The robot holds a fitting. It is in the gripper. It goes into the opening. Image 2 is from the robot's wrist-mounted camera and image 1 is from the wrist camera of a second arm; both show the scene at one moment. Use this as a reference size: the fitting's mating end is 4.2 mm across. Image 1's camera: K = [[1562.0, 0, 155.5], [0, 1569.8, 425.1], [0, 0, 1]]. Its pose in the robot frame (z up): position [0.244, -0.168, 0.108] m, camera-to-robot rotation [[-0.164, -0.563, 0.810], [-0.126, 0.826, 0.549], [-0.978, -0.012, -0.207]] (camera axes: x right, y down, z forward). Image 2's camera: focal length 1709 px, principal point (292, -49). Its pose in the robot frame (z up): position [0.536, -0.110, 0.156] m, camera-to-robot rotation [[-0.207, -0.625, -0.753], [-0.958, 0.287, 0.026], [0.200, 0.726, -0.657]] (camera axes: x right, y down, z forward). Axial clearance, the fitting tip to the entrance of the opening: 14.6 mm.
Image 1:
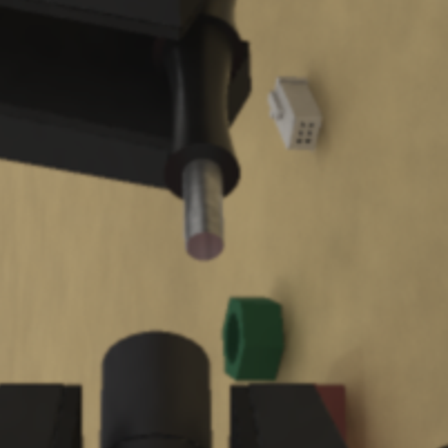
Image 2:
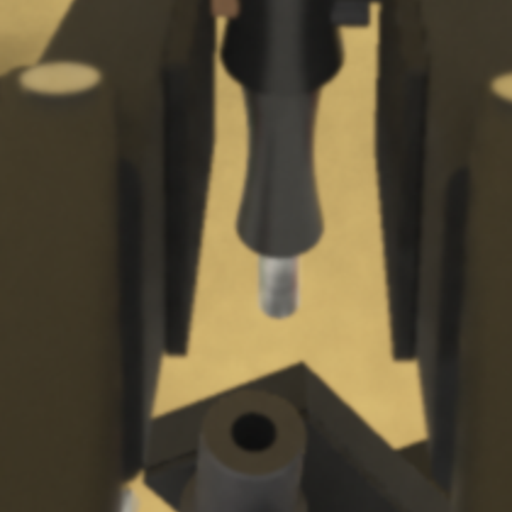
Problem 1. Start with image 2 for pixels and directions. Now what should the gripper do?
Swing the fitting's rear end 4° right, pivoting on its tip. Move the fitting 0.8 mm left and 5.3 mm to the near side. Then push it straight in.
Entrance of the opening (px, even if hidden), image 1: (156, 363)
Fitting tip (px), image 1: (204, 246)
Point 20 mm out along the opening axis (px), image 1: (156, 220)
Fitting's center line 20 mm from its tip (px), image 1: (200, 128)
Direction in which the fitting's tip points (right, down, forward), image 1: [0.00, 0.75, -0.67]
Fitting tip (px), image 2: (278, 302)
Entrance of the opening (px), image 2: (253, 432)
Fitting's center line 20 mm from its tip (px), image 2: (280, 165)
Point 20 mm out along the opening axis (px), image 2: (269, 309)
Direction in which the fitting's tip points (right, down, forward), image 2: [-0.01, 0.76, 0.65]
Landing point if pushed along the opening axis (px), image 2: (267, 390)
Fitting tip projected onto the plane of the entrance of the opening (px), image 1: (207, 354)

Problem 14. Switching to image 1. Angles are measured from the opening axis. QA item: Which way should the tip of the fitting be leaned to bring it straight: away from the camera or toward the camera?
The tip should be leaned 4° away from the camera.
